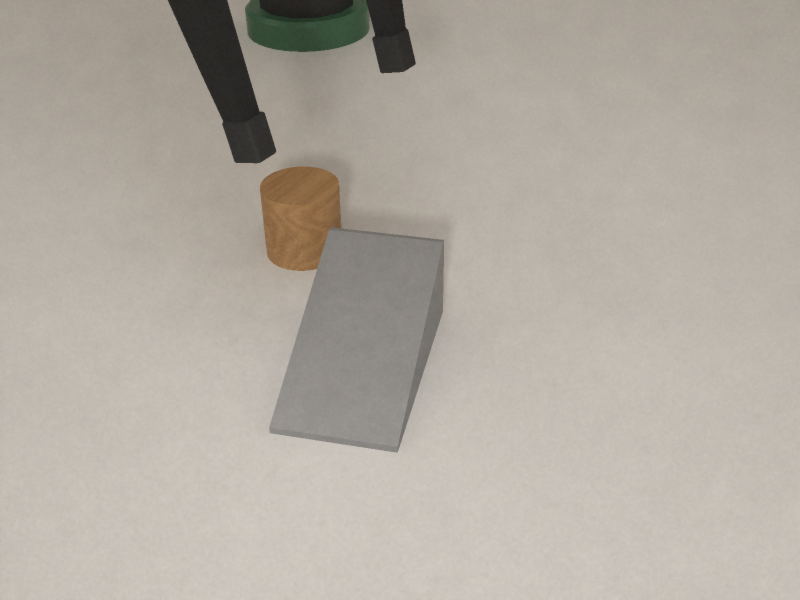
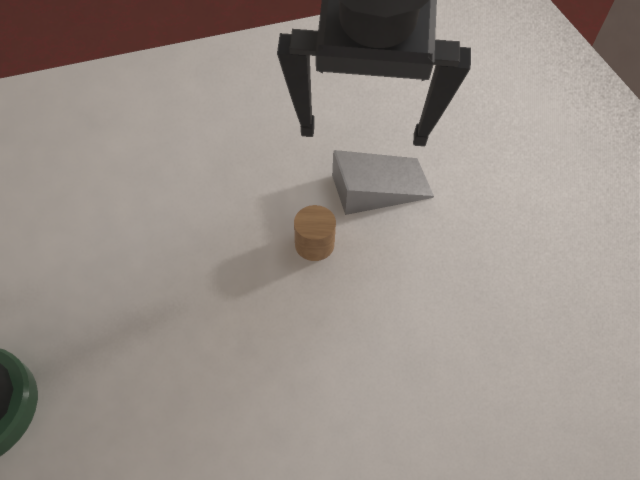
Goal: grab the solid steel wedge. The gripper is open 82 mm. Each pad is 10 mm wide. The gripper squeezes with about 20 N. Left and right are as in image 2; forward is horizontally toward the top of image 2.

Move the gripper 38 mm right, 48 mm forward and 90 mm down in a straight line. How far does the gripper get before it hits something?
About 73 mm
